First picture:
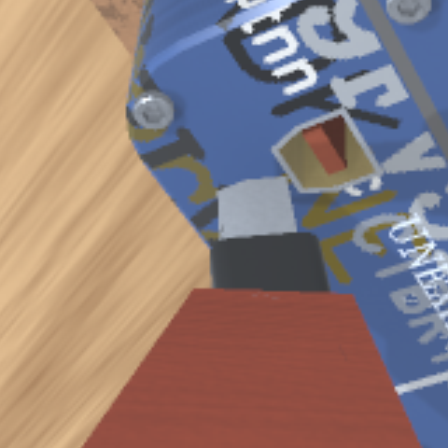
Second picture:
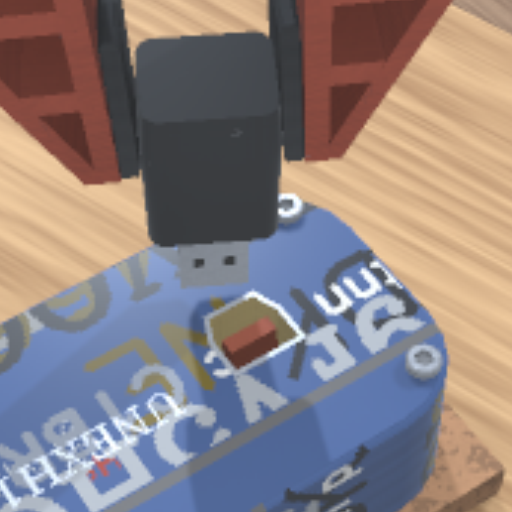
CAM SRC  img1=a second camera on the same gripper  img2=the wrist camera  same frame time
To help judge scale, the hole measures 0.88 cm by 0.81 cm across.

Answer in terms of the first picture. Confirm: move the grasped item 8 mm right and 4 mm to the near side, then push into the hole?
No. Swing the grasped item's tail end 9° left and 2° to the far side, pivoting on its tip. Roll it 28° counterclockwise, as seen from its tail end. Then make that move, and slide it straight in.
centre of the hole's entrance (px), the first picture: (324, 156)
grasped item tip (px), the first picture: (251, 206)
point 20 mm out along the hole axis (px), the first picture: (324, 291)
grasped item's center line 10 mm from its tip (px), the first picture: (262, 270)
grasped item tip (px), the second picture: (212, 260)
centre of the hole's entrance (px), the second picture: (249, 330)
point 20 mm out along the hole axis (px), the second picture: (241, 218)
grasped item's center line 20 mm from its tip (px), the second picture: (209, 162)
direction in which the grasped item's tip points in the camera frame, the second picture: [-0.02, 0.48, 0.88]
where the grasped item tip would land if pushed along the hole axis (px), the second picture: (214, 282)
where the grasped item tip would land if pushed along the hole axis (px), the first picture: (253, 180)

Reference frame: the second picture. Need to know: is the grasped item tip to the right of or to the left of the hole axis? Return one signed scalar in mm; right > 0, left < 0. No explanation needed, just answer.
-4

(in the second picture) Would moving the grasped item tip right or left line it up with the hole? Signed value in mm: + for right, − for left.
+4
